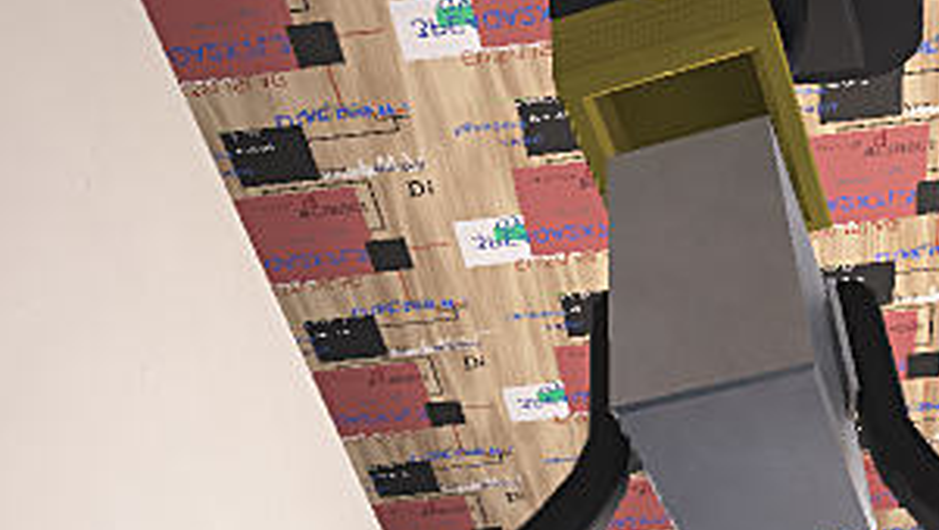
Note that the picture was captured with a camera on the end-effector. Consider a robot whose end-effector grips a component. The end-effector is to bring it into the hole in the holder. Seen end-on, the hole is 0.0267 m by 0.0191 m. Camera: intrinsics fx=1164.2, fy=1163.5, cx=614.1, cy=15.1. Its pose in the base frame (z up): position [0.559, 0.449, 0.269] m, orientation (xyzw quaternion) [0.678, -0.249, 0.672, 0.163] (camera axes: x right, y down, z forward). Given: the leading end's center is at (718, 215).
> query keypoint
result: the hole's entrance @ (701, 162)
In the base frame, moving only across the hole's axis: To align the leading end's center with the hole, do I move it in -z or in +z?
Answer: -z
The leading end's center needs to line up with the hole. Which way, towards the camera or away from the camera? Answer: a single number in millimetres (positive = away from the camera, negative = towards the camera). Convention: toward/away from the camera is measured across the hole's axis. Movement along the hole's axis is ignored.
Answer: -1.3
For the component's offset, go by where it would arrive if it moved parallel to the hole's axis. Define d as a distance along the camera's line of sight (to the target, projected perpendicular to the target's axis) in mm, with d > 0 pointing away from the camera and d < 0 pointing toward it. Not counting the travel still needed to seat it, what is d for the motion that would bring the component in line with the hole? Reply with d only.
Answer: -1.3
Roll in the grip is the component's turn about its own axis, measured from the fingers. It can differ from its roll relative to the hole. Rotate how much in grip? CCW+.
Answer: -16°
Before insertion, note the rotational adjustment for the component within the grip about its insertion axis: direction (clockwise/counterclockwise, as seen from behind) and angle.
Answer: Clockwise, 16°
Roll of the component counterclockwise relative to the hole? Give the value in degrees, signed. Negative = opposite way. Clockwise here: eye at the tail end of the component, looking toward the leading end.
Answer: 1
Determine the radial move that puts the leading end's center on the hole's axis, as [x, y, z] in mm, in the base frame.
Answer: [0.0, 1.2, -0.7]
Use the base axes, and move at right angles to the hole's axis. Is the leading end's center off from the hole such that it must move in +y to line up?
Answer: Yes
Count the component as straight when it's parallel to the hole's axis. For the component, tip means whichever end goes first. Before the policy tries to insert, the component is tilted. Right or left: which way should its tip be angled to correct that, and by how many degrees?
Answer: Left, 4 degrees
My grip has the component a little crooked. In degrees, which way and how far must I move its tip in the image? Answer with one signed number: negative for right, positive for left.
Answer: 4°
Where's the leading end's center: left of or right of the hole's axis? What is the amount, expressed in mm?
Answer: Right, 0.6 mm
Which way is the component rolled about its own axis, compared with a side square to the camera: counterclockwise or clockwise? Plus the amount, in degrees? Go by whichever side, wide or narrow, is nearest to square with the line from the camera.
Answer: Counterclockwise, 11 degrees
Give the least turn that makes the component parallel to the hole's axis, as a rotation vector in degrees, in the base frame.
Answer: [0, 4, 0]
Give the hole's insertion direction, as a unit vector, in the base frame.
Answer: [1.00, 0.00, -0.05]
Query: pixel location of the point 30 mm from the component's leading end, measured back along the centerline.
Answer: (745, 436)
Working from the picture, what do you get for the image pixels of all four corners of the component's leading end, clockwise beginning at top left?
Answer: (612, 157), (763, 116), (815, 269), (677, 303)
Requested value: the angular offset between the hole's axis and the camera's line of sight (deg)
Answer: 42 degrees
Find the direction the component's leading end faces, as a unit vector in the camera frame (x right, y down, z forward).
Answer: [-0.01, -0.56, 0.83]
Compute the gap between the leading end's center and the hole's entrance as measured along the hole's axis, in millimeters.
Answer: 8.2 mm
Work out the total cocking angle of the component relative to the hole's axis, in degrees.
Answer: 4 degrees
